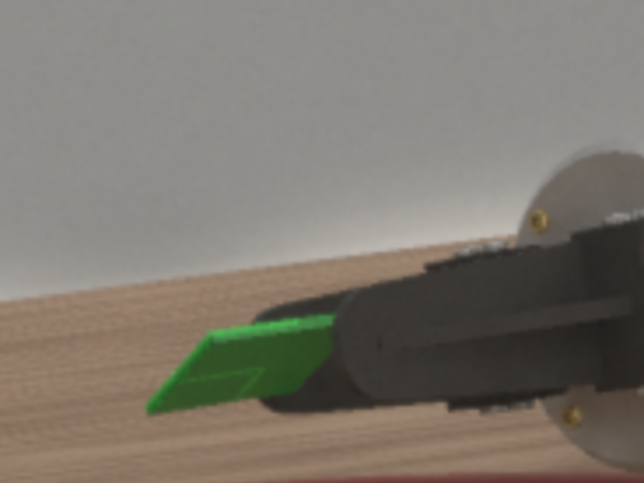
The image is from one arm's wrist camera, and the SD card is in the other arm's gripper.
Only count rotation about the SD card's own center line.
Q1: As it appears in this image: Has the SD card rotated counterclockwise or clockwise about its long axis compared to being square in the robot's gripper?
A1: Counterclockwise

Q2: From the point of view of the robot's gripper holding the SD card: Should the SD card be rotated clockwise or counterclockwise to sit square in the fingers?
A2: Counterclockwise

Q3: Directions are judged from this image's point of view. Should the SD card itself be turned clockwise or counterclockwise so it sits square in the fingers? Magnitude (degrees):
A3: 25.2 degrees clockwise
